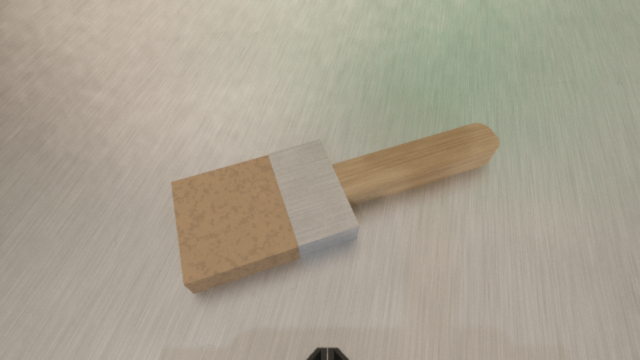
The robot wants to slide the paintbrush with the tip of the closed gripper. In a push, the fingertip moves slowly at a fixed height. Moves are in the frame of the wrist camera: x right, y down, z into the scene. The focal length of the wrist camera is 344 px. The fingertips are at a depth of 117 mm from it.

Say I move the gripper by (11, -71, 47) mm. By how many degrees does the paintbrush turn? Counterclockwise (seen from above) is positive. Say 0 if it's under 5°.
29
